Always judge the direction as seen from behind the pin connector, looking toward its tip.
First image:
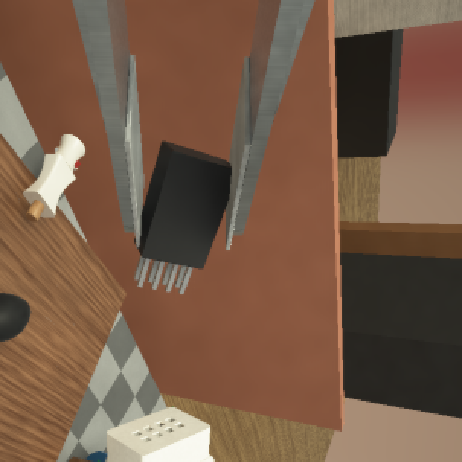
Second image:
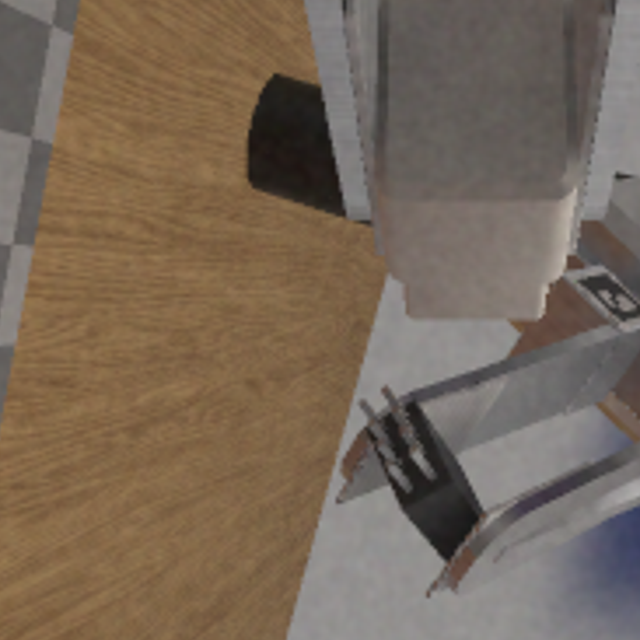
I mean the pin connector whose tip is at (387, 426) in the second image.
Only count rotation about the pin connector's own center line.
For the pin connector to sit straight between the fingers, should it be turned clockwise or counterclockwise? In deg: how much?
18° clockwise
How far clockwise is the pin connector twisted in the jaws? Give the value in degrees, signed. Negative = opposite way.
-18
